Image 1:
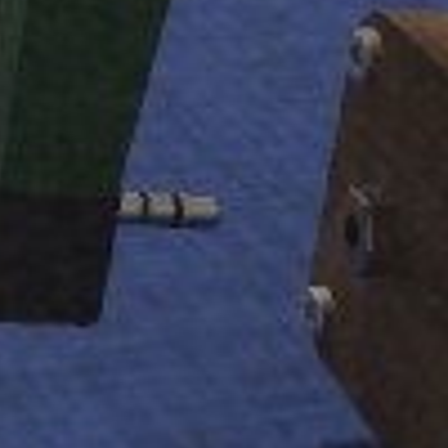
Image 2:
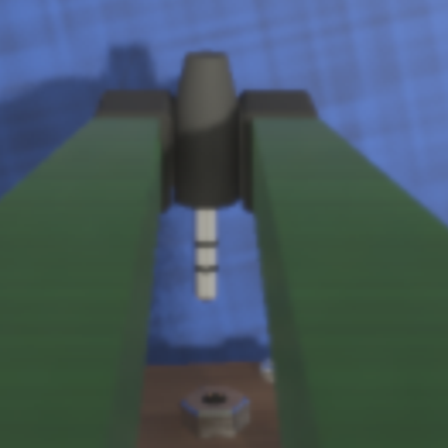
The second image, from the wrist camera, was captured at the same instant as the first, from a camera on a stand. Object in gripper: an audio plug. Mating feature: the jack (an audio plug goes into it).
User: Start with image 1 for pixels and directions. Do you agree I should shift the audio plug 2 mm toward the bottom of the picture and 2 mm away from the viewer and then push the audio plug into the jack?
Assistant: No. Swing the audio plug's tail end 3° toward the bottom of the picture, pivoting on its tip. Then make that move, and slide it straight in.
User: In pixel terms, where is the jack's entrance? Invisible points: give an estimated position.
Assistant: (351, 230)
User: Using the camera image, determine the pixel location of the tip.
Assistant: (215, 214)
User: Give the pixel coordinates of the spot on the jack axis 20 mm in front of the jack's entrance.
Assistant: (174, 230)
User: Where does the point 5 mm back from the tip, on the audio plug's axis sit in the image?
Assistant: (170, 211)
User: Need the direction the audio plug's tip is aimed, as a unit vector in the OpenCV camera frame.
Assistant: [0.98, 0.07, 0.19]
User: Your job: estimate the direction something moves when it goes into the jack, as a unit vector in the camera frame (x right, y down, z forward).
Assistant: [0.98, 0.02, 0.22]
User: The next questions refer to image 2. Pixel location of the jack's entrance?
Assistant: (214, 399)
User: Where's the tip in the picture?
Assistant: (206, 297)
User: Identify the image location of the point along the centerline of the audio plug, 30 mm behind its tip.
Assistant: (206, 85)
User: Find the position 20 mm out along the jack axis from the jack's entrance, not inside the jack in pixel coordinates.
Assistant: (208, 264)
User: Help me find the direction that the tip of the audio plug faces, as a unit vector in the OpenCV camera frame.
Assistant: [0.00, 0.98, 0.19]
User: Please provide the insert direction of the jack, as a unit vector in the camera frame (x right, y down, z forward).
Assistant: [0.04, 0.99, 0.16]
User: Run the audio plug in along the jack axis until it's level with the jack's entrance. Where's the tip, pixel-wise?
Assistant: (210, 406)
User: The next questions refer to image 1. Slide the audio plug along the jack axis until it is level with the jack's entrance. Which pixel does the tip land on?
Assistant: (356, 214)
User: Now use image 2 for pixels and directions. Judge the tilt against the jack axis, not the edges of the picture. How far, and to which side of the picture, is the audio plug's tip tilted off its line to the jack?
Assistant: 2° to the left
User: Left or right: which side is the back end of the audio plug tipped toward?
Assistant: Right
